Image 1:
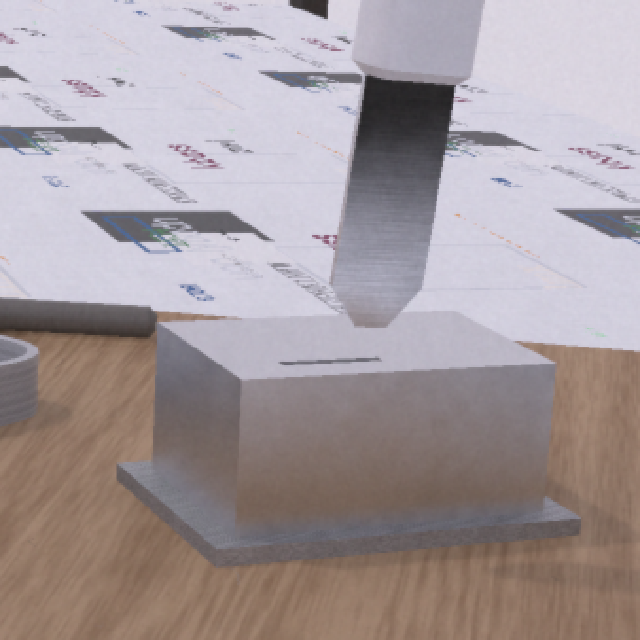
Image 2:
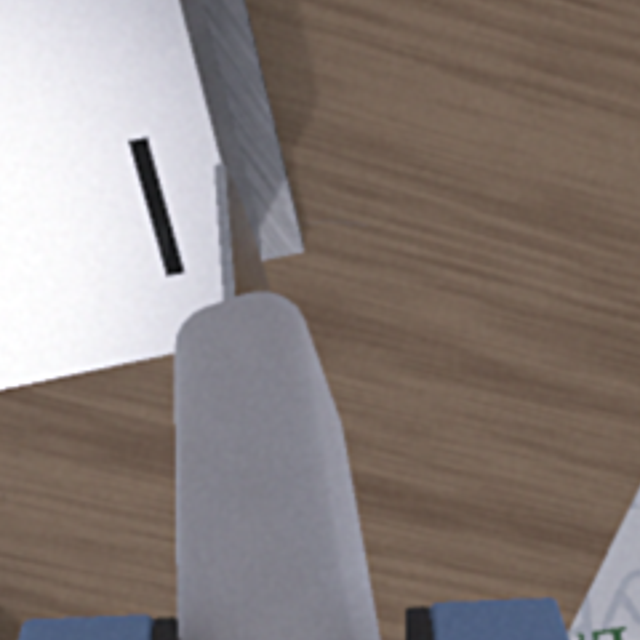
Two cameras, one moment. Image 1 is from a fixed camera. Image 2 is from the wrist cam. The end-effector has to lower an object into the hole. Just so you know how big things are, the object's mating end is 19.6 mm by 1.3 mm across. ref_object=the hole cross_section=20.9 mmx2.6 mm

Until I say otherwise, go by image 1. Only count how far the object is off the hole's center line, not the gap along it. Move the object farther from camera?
Yes
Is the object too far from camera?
No
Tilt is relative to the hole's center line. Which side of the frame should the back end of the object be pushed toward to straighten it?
Left
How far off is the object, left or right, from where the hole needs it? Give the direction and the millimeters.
7.0 mm right
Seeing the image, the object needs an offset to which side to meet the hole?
The left
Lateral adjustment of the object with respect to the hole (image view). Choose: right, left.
Left
